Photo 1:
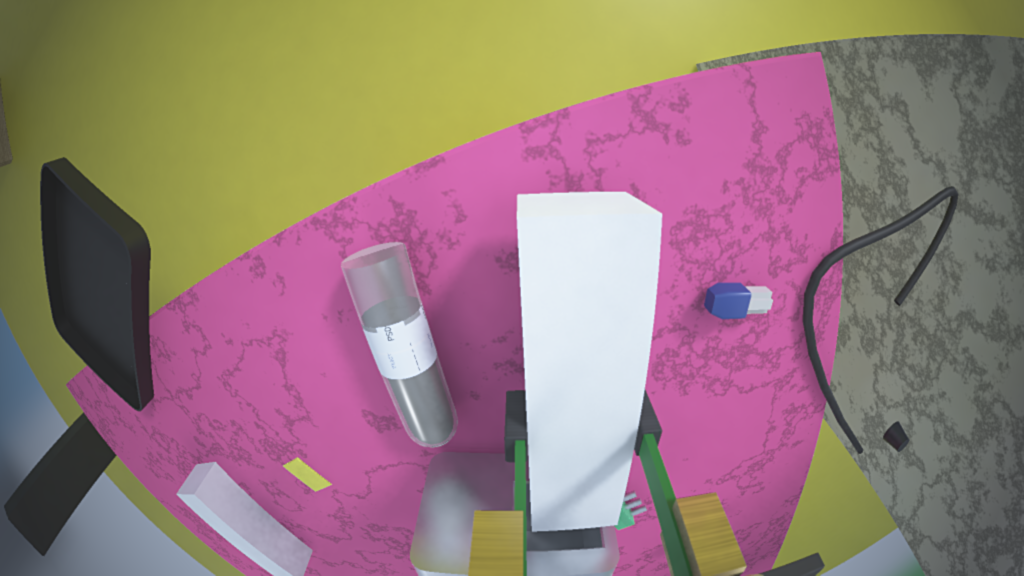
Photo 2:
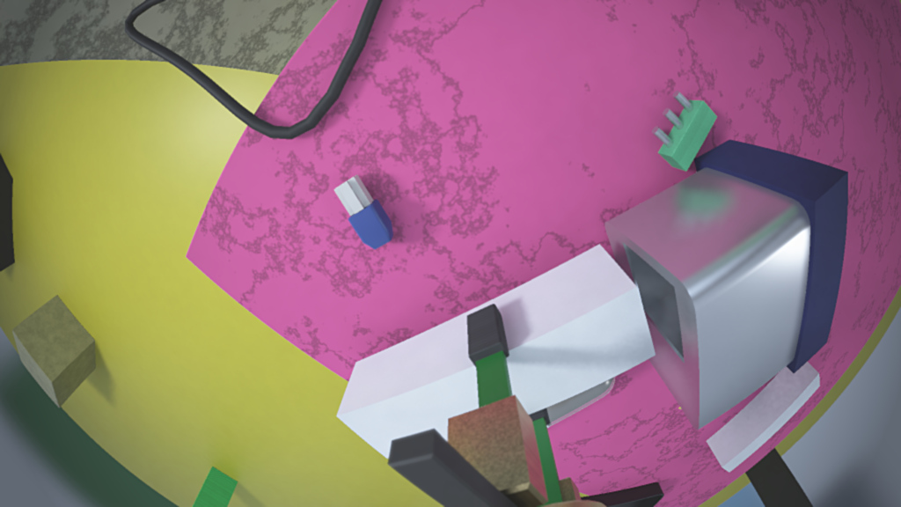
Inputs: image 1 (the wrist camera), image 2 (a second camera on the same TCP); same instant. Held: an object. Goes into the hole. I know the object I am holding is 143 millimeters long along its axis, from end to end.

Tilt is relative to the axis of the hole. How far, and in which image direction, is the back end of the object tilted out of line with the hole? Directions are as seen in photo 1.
3° to the left
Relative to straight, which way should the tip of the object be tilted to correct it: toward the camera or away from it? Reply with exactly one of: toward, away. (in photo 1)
away
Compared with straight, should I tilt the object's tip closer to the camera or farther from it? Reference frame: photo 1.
Farther from the camera.
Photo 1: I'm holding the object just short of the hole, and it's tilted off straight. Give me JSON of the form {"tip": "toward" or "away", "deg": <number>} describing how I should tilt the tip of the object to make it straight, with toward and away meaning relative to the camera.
{"tip": "away", "deg": 2}
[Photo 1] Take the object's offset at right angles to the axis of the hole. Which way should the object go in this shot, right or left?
It should go left.
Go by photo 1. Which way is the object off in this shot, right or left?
It's off to the right.
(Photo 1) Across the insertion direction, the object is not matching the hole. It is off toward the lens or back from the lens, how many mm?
Back from the lens, 4.3 mm.
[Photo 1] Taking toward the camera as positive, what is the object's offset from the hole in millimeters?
-4.3 mm
